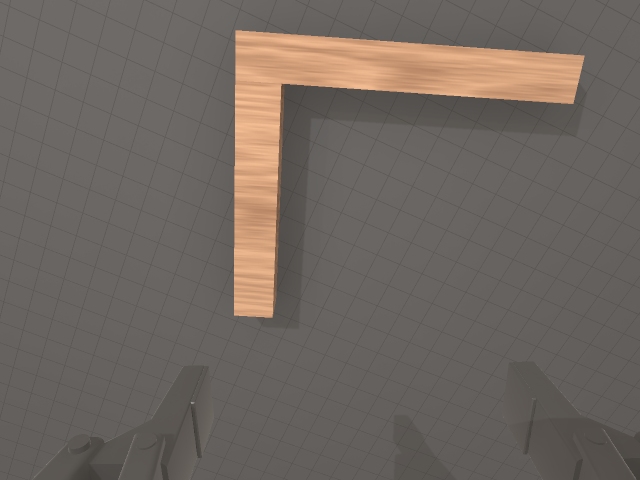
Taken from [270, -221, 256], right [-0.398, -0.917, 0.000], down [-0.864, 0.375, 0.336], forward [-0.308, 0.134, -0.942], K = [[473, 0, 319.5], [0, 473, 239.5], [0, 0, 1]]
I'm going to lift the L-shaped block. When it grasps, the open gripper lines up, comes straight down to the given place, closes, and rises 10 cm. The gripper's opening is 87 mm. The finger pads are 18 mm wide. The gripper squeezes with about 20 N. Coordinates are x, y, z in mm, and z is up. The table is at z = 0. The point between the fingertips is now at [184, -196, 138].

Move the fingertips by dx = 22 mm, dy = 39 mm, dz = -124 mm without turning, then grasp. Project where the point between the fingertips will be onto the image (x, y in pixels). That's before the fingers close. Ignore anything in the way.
[258, 236]

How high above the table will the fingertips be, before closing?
14 mm

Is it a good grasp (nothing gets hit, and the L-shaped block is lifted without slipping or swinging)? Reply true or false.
true
